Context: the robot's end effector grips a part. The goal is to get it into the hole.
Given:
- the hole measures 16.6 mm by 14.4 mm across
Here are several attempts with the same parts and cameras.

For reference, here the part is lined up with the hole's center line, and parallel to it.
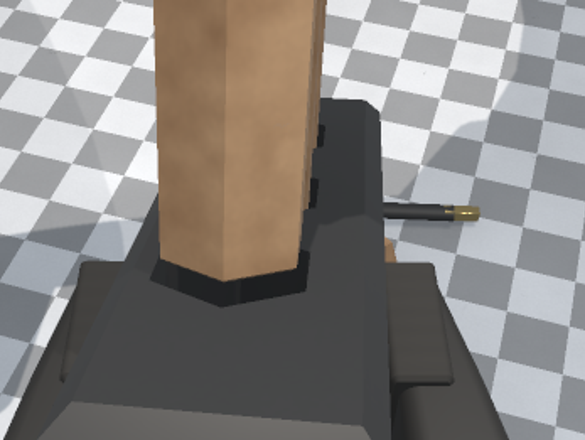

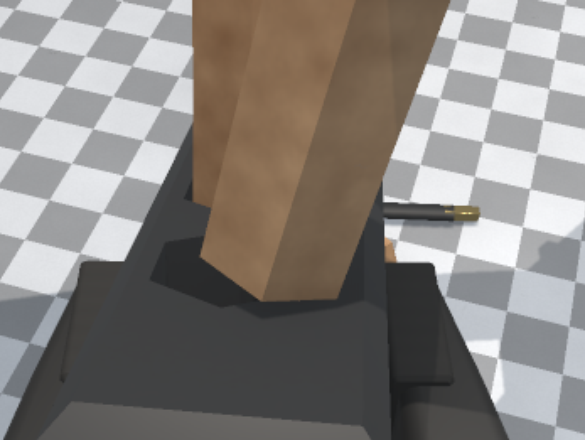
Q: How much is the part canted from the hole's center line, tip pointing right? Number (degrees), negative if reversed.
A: -11.9
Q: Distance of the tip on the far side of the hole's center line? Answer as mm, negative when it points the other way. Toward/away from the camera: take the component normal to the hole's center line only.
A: -4
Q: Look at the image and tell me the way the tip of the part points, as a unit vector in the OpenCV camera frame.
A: [-0.22, 0.70, 0.68]

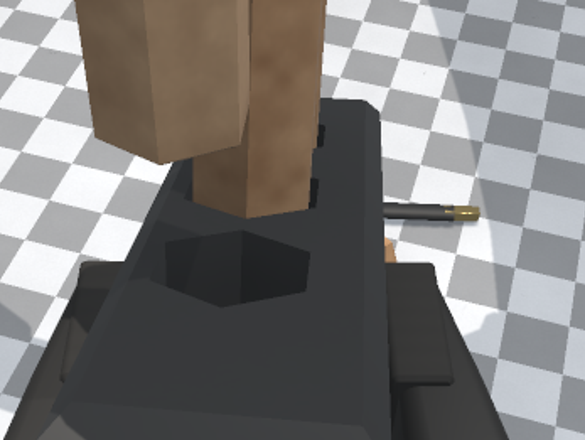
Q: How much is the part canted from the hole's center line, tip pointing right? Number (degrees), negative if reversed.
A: 2.7
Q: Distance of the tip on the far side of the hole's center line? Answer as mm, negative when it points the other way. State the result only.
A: 1
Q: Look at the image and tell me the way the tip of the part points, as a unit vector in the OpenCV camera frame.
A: [0.02, 0.69, 0.73]

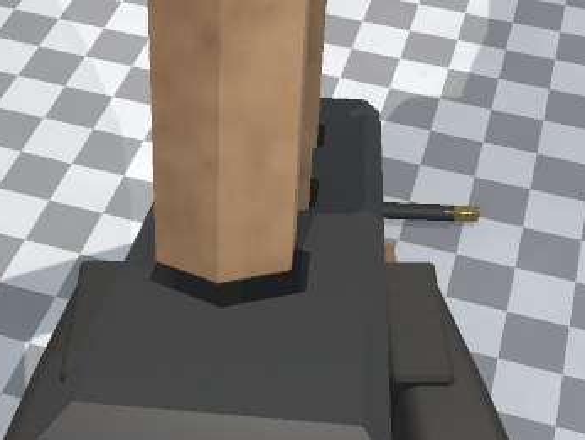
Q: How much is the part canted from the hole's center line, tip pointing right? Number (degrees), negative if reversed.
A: 0.1
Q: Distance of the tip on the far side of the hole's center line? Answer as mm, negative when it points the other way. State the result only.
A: 1
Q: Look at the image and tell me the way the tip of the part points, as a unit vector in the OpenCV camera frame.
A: [-0.02, 0.83, 0.56]
